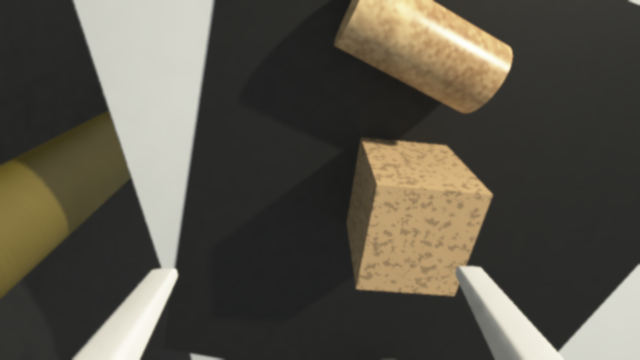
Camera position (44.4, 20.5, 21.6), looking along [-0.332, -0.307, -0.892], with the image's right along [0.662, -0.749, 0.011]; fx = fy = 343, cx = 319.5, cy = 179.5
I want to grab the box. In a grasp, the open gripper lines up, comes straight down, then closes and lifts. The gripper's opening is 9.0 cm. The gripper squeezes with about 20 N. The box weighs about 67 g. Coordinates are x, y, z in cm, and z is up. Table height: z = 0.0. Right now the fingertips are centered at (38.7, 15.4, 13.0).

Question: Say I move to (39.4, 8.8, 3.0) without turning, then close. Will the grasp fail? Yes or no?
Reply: No

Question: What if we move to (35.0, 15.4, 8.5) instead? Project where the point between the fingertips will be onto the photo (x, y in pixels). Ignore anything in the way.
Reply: (265, 251)

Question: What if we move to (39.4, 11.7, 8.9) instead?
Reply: (387, 241)

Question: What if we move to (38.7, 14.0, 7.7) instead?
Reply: (338, 209)

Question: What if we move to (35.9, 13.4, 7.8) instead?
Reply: (310, 252)

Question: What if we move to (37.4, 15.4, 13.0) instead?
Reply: (290, 294)

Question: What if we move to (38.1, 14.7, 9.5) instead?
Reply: (321, 231)
